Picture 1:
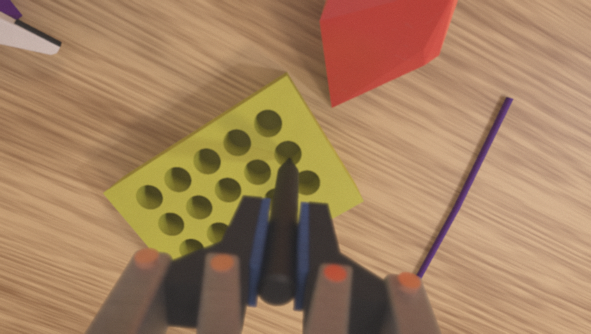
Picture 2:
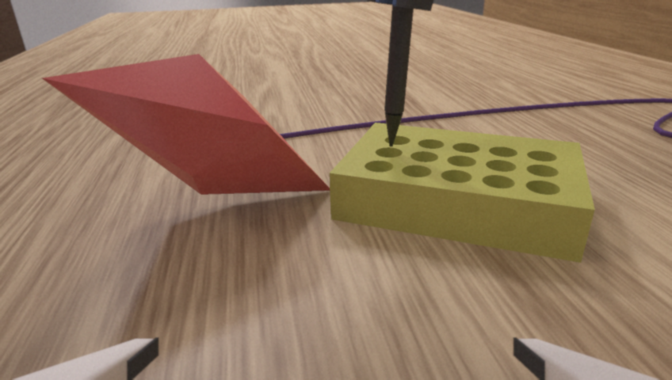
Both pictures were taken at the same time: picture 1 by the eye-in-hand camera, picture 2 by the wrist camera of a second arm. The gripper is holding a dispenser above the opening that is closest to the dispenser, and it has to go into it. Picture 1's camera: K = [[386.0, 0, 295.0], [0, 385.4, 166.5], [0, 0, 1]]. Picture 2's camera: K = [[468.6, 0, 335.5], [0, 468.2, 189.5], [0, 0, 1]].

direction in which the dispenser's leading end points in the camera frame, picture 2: [-0.03, 0.89, 0.46]
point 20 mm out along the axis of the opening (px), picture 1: (287, 168)
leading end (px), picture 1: (289, 159)
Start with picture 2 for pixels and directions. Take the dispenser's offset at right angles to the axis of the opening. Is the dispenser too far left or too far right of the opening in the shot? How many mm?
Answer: Right, 0.9 mm
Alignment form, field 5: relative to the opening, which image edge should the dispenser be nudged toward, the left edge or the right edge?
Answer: Left edge
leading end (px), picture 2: (391, 146)
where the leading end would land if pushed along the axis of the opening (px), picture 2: (390, 150)
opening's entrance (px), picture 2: (388, 152)
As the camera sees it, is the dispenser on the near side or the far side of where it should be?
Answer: the far side
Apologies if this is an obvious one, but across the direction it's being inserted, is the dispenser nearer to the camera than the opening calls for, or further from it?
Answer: further
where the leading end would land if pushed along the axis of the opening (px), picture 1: (289, 158)
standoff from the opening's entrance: 2.3 mm
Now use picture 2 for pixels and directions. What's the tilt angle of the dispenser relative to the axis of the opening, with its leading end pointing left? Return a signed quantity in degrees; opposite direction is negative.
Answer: 3
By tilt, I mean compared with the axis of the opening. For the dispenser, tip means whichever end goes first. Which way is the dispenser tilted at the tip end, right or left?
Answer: Left
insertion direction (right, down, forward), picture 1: [-0.02, -0.31, 0.95]
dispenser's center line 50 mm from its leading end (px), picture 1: (284, 213)
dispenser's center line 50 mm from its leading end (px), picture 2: (401, 27)
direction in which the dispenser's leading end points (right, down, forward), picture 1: [0.02, -0.34, 0.94]
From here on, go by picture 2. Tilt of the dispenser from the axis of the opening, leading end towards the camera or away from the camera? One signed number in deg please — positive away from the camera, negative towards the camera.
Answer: 0
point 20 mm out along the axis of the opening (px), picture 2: (390, 108)
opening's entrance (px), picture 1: (288, 154)
